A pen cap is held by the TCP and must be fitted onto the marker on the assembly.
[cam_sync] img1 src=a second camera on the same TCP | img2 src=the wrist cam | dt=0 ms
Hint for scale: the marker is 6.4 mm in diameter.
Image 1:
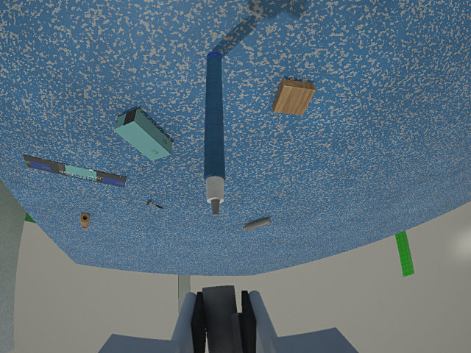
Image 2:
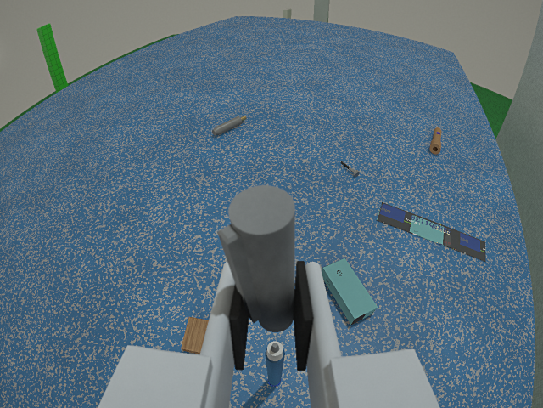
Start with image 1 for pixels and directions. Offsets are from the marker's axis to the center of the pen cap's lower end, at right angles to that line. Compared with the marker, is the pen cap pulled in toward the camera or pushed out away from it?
Pushed out
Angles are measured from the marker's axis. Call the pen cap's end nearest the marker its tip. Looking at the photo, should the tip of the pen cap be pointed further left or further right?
It should be pointed further right.
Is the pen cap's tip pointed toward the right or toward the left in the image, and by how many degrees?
Toward the left, 3°
